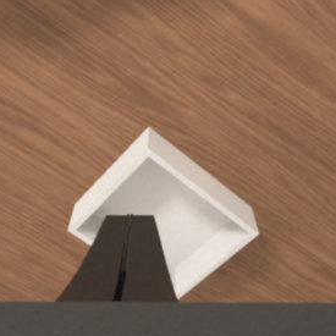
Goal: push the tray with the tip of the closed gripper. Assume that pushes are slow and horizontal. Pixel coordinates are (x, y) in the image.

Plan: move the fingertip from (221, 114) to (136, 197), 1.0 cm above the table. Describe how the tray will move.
It slides, and turns counterclockwise by about 35° (seen from above).
